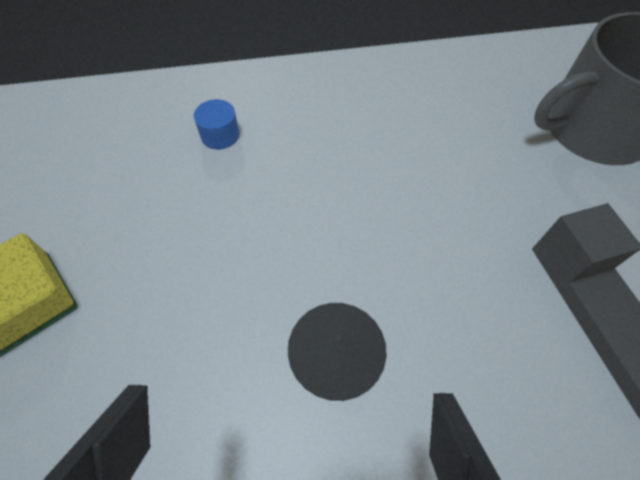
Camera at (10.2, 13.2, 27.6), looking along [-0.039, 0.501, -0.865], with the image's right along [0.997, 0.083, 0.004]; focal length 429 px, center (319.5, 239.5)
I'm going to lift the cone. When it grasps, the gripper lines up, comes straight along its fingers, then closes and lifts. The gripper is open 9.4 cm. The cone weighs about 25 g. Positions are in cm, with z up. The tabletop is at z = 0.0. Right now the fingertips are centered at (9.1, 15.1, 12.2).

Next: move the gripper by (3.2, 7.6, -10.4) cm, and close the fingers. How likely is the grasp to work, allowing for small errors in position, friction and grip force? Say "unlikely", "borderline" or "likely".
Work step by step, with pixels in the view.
Open fingertips: (289, 316) and (438, 320)
Their height above the table: 1.7 cm
Way in: clear.
The fingers overlap it by 1.6 cm from their tips.
They meet a corner or a slope.
That's too steep for friction to hold.
Answer: unlikely

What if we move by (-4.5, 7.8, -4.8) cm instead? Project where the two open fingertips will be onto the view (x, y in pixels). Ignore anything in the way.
(139, 264) and (317, 268)

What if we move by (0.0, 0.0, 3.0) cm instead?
(113, 400) and (455, 409)

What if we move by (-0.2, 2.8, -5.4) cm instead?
(200, 369) and (397, 374)

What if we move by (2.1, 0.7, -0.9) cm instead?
(221, 403) and (482, 410)
